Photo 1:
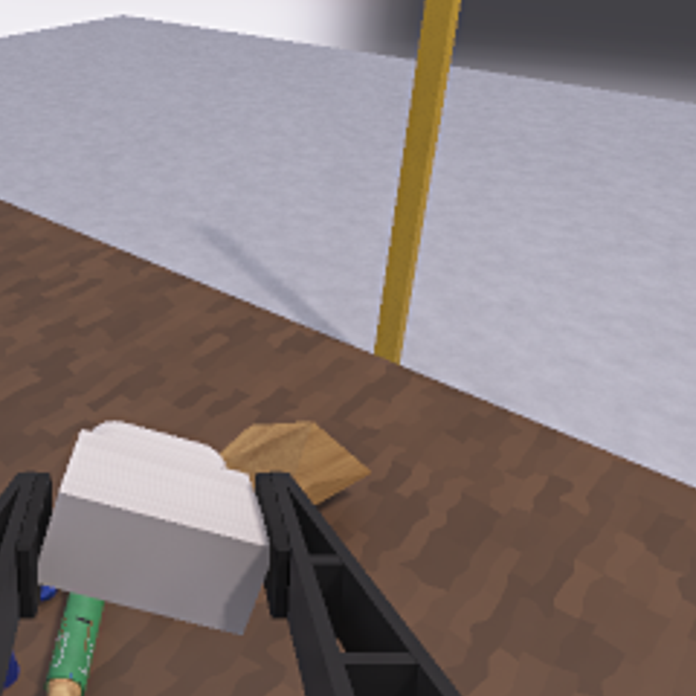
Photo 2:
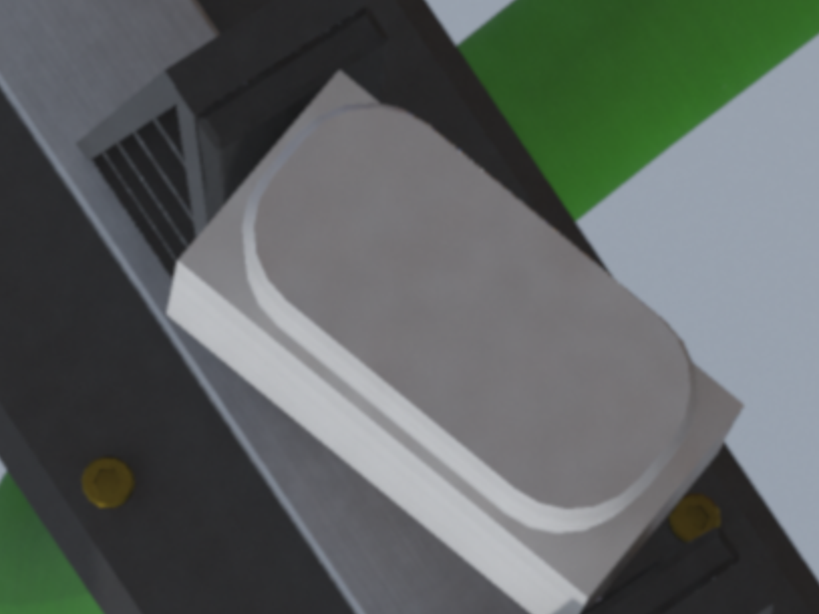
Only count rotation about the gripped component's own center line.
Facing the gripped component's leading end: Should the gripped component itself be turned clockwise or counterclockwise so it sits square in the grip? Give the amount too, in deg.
clockwise, 17°
